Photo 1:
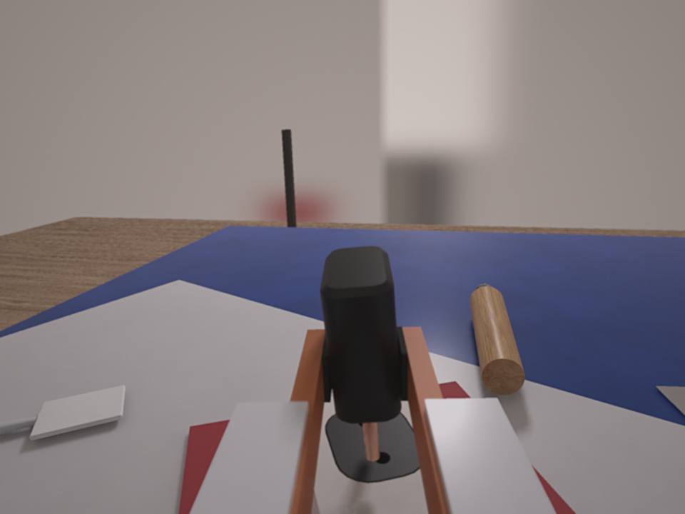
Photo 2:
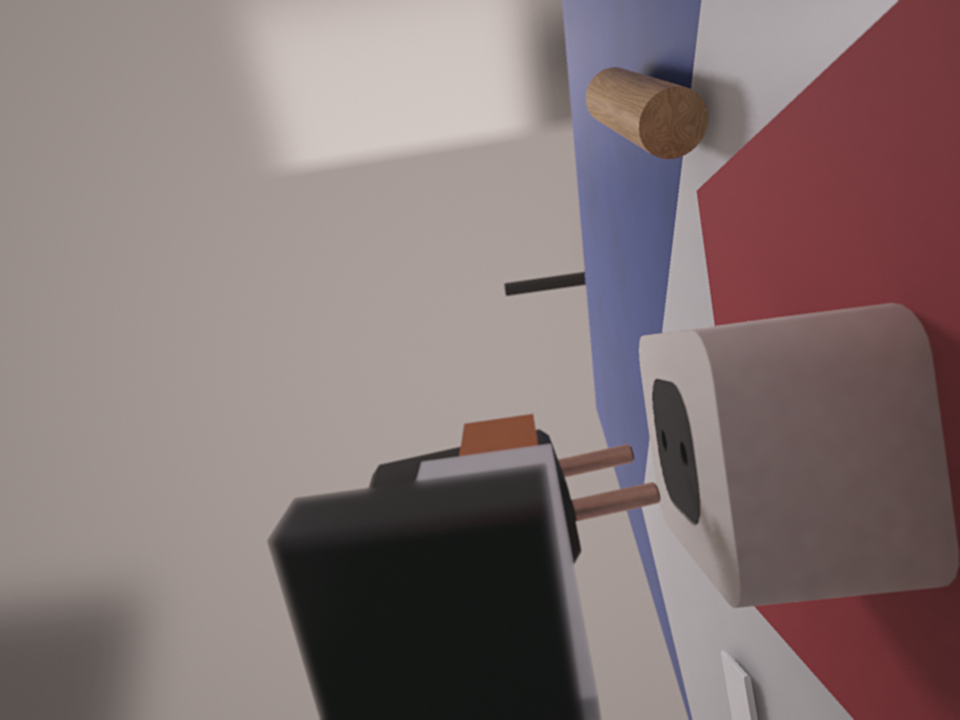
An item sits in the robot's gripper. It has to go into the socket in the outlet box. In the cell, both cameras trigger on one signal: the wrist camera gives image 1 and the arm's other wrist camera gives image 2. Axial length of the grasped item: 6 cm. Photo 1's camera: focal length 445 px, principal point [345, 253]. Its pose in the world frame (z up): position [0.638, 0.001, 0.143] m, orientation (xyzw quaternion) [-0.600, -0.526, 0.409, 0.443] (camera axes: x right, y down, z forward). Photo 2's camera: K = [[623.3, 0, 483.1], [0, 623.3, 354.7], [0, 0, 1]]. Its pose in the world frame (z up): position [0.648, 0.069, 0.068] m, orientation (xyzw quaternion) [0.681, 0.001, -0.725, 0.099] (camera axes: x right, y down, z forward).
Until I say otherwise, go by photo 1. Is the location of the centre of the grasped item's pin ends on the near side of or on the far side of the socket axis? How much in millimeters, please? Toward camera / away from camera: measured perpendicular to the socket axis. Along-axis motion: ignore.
Near side, 8 mm

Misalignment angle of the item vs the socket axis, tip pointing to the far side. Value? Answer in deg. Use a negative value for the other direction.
4

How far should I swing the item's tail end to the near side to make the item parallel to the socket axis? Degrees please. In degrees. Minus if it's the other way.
-4

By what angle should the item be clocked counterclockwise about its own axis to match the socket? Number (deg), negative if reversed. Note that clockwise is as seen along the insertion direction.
16

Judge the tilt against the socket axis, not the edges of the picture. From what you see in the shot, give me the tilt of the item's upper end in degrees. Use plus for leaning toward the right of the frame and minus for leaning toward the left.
-4°

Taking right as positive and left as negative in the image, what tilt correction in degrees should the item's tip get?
-4°
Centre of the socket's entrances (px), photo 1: [373, 439]
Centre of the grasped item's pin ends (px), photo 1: [371, 434]
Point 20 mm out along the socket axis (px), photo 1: [372, 388]
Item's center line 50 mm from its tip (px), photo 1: [358, 295]
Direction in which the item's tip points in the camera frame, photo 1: [0.09, 0.93, 0.34]
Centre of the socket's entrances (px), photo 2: [673, 447]
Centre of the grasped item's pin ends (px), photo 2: [644, 471]
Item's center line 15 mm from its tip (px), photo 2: [576, 486]
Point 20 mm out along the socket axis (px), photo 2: [585, 458]
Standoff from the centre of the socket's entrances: 8 mm
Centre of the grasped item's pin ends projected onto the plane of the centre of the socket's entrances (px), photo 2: [683, 466]
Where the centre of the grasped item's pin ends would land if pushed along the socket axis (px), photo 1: [372, 456]

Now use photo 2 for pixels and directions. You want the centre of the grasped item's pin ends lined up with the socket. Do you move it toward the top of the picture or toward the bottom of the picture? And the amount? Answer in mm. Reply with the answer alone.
Up, 4 mm
